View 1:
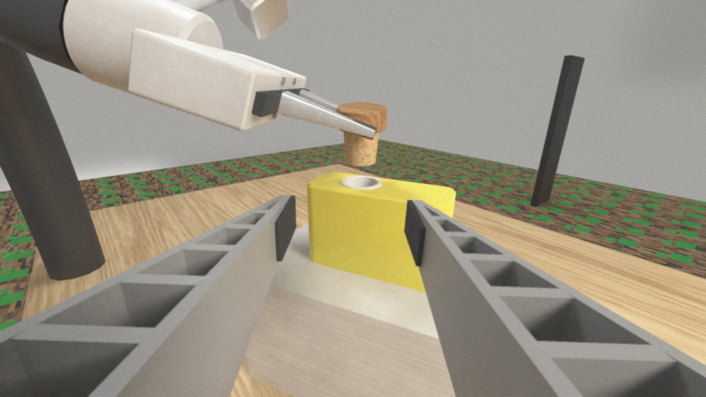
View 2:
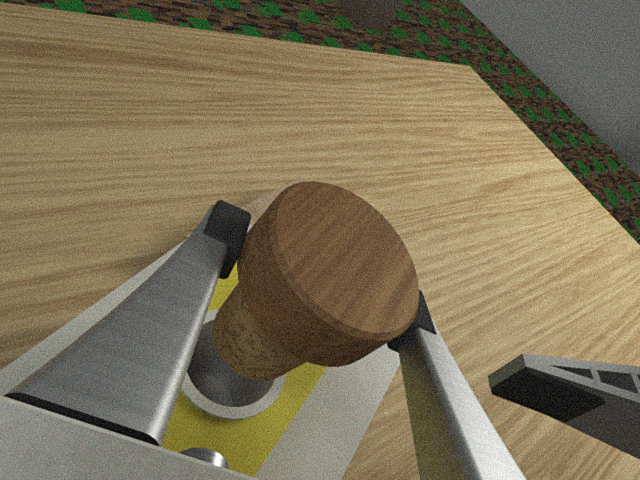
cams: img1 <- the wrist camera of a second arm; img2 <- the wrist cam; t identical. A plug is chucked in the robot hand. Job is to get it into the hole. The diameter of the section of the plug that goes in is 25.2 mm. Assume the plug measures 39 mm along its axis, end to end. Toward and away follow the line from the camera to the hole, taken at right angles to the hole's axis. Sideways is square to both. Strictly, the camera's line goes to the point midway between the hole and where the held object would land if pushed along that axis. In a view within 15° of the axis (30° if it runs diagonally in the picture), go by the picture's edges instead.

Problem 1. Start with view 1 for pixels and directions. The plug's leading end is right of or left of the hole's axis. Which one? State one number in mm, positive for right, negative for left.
-1.2

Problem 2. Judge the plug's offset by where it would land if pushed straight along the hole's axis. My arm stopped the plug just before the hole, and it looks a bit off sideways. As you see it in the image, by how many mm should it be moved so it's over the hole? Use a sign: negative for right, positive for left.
-1.2 mm

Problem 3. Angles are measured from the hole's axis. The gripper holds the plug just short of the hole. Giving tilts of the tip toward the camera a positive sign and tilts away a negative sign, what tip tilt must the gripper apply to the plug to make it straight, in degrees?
+8°

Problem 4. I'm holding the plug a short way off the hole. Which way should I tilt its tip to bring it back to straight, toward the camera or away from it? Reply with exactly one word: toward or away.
toward

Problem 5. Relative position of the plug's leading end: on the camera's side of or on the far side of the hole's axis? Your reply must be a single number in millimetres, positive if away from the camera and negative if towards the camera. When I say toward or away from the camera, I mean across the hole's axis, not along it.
-0.9

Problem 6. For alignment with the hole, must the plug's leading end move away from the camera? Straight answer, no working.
yes
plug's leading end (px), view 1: (360, 160)
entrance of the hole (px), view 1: (361, 181)
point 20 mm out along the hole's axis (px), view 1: (362, 156)
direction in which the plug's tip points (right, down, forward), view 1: [-0.01, 0.88, 0.47]
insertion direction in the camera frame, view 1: [-0.01, 0.94, 0.35]
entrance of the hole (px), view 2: (232, 359)
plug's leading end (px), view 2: (256, 336)
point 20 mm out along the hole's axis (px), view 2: (258, 324)
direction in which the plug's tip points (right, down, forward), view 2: [-0.55, 0.54, 0.64]
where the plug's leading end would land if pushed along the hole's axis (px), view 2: (234, 364)
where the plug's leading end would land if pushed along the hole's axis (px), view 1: (360, 181)

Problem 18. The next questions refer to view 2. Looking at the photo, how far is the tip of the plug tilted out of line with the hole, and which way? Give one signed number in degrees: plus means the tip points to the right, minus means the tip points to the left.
-7°

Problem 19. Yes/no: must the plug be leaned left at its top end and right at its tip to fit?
yes
